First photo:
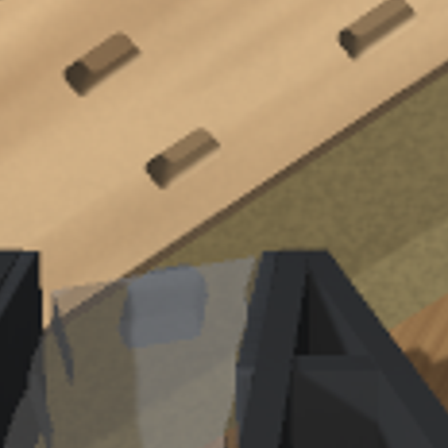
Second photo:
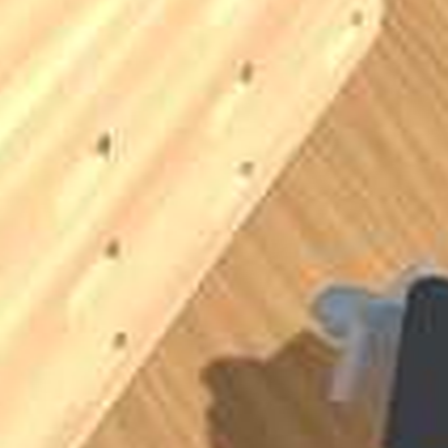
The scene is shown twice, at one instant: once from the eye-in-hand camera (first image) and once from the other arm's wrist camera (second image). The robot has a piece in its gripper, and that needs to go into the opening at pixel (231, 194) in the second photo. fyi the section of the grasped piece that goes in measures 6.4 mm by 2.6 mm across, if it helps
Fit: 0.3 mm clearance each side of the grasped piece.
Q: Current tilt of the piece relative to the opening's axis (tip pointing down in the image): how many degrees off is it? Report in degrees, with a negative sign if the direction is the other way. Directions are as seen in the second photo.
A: 0

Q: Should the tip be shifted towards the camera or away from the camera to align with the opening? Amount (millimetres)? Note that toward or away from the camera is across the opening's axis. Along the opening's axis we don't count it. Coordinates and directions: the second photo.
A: 1.6 mm towards

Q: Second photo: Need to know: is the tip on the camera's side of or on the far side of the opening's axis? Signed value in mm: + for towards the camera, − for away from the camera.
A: -1.6

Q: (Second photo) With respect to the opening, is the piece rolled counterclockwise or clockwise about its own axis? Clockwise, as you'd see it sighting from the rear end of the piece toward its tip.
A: Clockwise

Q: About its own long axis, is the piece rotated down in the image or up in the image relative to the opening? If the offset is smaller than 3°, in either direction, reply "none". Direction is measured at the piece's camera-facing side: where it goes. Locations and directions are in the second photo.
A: Up

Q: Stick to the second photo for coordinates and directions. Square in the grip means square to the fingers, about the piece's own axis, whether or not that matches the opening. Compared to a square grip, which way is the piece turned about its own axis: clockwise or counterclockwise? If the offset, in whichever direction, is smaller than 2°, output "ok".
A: Counterclockwise
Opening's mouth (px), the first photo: [183, 159]
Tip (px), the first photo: [172, 274]
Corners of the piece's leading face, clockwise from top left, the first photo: [148, 270], [191, 263], [195, 278], [153, 285]
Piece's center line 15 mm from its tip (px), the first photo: [148, 376]
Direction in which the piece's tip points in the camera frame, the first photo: [0.00, -0.37, 0.93]
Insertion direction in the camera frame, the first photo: [0.00, -0.37, 0.93]
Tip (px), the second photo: [319, 299]
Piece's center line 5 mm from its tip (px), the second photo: [373, 322]
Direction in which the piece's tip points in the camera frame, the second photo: [-0.88, -0.37, 0.29]
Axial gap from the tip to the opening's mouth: 10.3 mm
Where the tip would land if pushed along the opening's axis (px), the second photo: [213, 254]
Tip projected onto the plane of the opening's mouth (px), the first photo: [186, 214]
